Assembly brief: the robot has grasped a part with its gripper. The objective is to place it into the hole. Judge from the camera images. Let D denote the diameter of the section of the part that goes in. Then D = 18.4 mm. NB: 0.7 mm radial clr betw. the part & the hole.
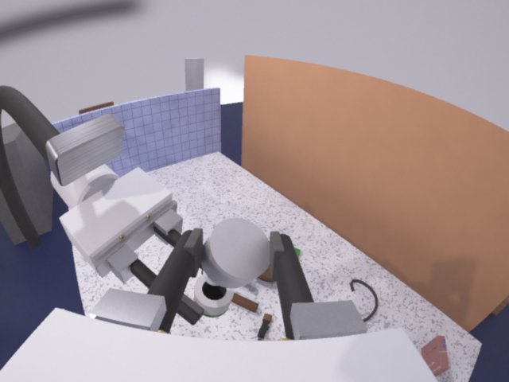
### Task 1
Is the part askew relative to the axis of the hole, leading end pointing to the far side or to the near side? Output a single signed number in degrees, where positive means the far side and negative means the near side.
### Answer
+7
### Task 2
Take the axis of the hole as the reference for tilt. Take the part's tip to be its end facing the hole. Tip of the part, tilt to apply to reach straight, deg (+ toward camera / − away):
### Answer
7°
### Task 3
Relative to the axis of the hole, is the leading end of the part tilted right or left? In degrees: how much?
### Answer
14° left
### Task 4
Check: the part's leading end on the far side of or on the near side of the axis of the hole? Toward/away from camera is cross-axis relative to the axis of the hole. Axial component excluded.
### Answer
far side
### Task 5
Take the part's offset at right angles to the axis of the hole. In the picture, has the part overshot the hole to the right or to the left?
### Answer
It has overshot to the left.
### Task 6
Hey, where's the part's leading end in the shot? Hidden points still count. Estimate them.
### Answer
(214, 274)
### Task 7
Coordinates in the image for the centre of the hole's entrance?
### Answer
(214, 289)
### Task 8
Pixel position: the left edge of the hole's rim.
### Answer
(202, 286)
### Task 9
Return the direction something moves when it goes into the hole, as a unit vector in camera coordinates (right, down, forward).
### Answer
[-0.20, 0.72, 0.67]
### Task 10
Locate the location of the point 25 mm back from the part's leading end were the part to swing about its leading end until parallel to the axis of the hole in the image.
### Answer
(217, 257)
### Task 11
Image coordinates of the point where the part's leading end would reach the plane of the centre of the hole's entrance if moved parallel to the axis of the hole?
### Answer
(213, 281)
